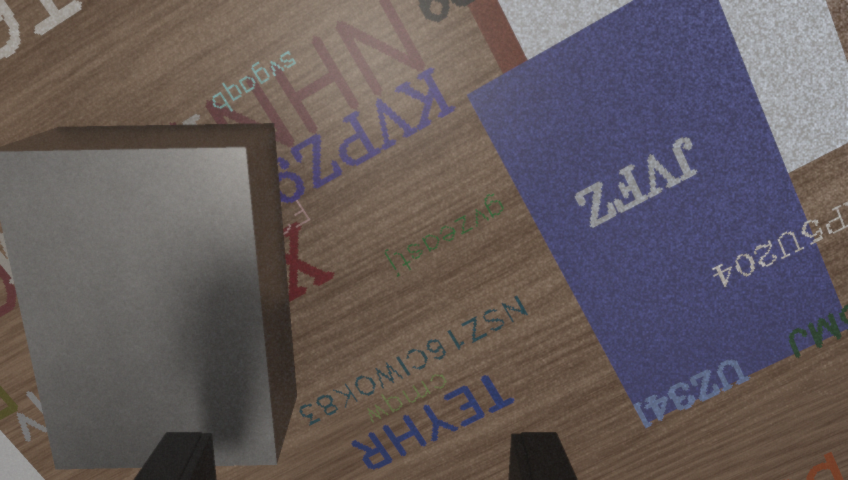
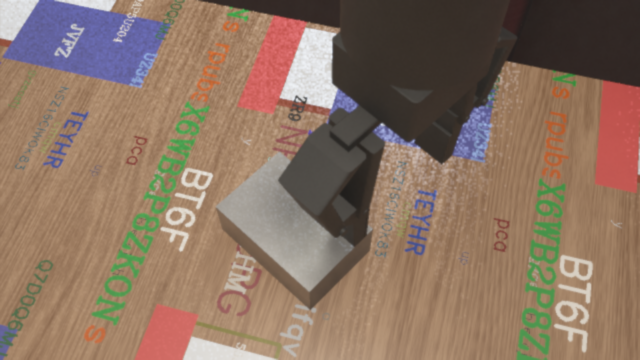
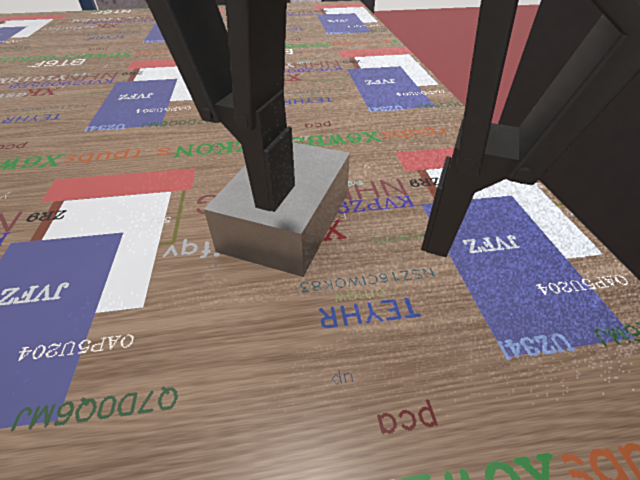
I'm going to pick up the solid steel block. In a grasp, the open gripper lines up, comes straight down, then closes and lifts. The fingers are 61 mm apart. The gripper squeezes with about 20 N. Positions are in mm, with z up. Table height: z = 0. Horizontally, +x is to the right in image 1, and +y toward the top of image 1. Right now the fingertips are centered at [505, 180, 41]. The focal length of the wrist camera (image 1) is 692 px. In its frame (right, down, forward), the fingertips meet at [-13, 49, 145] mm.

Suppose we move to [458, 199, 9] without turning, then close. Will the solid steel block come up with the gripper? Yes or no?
Yes

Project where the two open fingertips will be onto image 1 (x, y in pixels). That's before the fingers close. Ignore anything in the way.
[48, 325] and [300, 325]

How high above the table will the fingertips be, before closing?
9 mm
